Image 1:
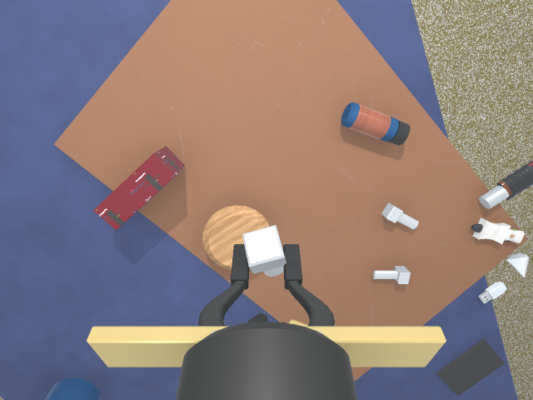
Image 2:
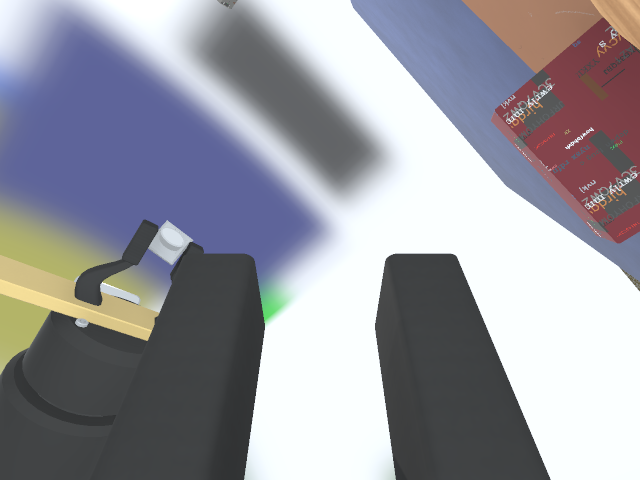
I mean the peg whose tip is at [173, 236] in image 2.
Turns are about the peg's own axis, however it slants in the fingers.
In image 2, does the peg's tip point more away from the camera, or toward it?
Toward

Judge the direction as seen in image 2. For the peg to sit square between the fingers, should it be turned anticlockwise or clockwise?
Anticlockwise

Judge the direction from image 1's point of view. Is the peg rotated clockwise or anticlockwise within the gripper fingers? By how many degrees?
Anticlockwise, 13°

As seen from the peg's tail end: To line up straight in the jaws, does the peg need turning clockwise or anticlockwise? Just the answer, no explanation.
Clockwise
